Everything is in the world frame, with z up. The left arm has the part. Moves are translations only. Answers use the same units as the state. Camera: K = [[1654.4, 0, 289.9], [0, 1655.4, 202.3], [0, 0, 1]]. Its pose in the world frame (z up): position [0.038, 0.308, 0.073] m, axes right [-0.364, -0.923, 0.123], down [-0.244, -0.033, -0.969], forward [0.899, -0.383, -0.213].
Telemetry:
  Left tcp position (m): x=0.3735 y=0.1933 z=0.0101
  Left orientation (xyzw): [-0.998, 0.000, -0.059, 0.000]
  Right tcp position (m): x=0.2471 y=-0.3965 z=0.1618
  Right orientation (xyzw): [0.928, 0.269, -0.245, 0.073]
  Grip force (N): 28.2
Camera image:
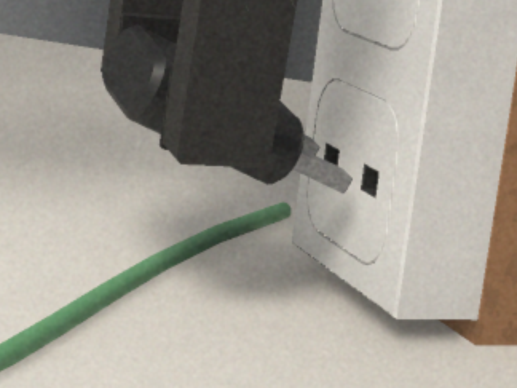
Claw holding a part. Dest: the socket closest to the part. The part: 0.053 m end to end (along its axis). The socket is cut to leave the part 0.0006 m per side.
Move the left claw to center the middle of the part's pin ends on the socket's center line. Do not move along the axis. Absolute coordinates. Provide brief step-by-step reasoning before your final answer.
Now at x=0.3735 y=0.1933 z=0.0101
Move by x=-0.0024 y=0.0000 z=-0.0001
x: 0.3735 - 0.0024 = 0.3711
y: 0.1933 + 0.0000 = 0.1933
z: 0.0101 - 0.0001 = 0.0100
Answer: x=0.3711 y=0.1933 z=0.0100

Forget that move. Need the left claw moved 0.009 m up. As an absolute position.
x=0.3735 y=0.1933 z=0.0191
